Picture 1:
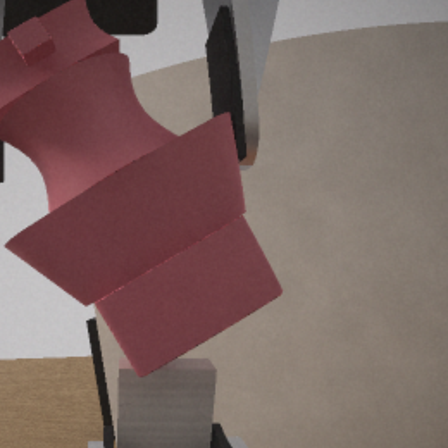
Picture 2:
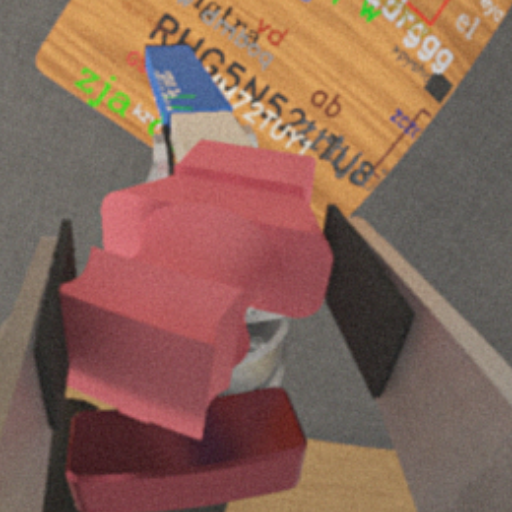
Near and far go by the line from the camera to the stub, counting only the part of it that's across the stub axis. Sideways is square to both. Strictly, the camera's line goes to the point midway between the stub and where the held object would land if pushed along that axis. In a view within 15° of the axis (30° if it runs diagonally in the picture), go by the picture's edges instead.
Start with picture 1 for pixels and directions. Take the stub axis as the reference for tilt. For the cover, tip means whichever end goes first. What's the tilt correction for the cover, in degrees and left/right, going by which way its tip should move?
31° left

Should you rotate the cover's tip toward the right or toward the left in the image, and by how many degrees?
Toward the left, 31°

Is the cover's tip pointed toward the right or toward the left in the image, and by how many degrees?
Toward the right, 31°

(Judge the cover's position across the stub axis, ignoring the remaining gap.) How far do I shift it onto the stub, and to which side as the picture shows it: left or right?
6.6 mm to the left
